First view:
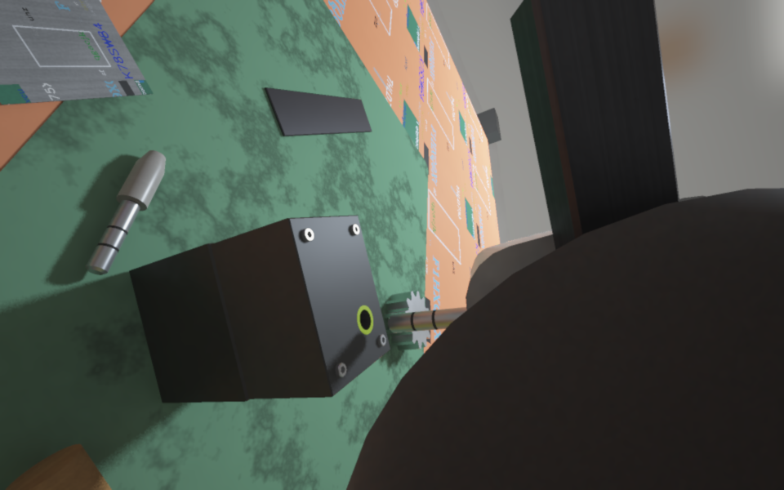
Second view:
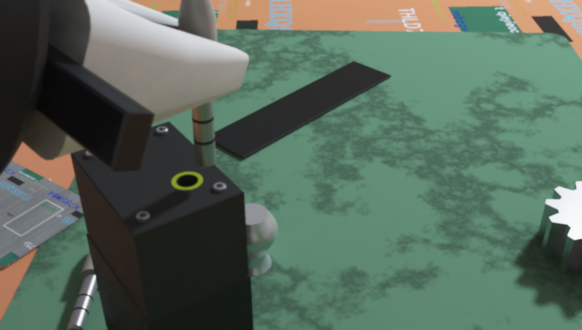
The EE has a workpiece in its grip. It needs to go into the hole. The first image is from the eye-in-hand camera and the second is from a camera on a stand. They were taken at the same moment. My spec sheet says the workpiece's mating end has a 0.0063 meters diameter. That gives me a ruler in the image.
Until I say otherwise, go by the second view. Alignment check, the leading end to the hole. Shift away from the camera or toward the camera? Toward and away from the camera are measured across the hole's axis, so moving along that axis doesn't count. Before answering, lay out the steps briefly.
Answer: The second view: leading end at (205, 163), hole at (187, 180)
The first view: leading end at (391, 323), hole at (365, 319)
Let g be the gap along the axis, d the offset away from the second view's camera, and s the offset to the right in the second view
s ≈ 6.2 mm
In the second view it looks 4.6 mm out along the axis: 0.82 g + 0.57 d - 0.01 s = 4.6
In the first view it looks 2.5 mm across the axis (down is positive): -0.98 d + 0.22 s = 2.5
Solving: g = 6.5 mm, d = -1.2 mm
Answer: away

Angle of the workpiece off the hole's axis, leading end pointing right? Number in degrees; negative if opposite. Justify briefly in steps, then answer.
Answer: Leading end at (205, 163)
50 mm back along its center line: (196, 11)
If it were straight, that would be at (191, 8)
The difference has a component of 4.2 px right
At about 3.78 px/mm, that's 4.2 / 3.78 = 1.1 mm
Its rear end leans asin(1.1 / 50) = 1° that way, so its leading end points left
Answer: -1

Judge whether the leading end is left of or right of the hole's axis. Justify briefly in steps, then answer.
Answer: Leading end at (205, 163), hole at (187, 180)
Gap along the axis ≈ 6.5 mm
Pushed straight in, it lands at (207, 181)
Its miss has a component of 19.9 px right
Scale that way ≈ 3.23 px/mm
Offset = 19.9 / 3.23 = 6.2 mm
Answer: right
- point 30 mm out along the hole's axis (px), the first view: (447, 308)
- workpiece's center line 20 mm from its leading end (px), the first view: (445, 318)
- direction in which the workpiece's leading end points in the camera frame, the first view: [-0.88, 0.17, 0.45]
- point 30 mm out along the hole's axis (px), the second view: (178, 96)
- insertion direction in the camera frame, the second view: [0.01, 0.83, 0.56]
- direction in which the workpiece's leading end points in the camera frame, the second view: [-0.02, 0.81, 0.59]
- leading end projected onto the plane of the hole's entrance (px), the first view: (375, 325)
